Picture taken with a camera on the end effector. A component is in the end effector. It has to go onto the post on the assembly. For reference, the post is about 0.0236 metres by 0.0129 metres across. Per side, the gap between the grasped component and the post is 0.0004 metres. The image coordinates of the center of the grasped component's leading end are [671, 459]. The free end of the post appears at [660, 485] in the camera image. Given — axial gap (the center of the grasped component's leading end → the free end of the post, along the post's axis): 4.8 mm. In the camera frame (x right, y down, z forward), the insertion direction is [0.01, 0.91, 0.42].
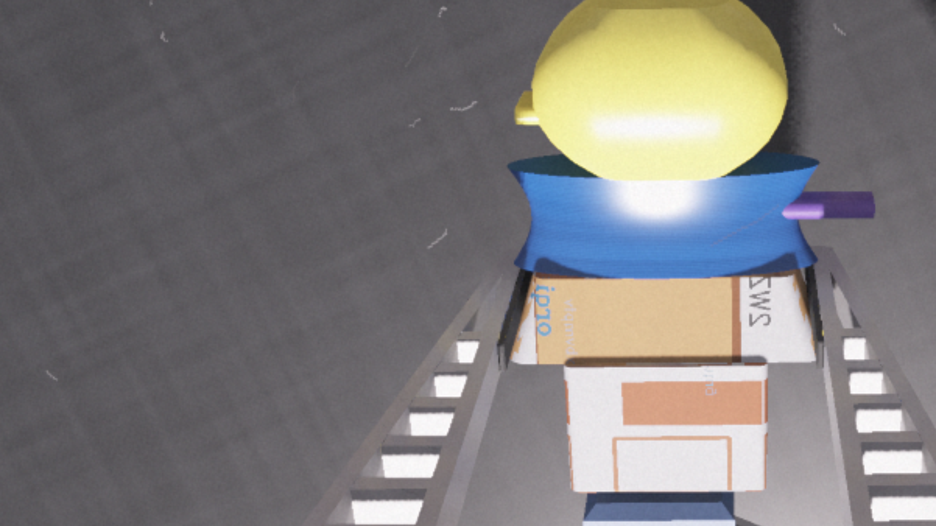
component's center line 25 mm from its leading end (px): [667, 315]
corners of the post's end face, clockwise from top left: [600, 470], [721, 469], [721, 502], [596, 503]
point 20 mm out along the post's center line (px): [656, 377]
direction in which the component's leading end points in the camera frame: [0.01, 0.94, 0.35]
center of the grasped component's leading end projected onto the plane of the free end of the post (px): [671, 485]
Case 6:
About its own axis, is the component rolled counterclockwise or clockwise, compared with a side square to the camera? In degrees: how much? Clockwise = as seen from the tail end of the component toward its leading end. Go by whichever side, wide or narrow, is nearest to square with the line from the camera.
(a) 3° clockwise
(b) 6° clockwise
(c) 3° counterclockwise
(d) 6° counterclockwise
a
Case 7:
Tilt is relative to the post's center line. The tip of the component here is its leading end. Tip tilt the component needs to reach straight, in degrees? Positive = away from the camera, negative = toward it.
+4°
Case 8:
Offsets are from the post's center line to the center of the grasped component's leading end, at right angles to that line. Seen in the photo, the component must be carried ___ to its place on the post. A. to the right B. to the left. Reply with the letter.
B
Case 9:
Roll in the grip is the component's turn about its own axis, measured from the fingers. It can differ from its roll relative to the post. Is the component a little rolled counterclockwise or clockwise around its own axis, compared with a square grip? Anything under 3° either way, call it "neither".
neither
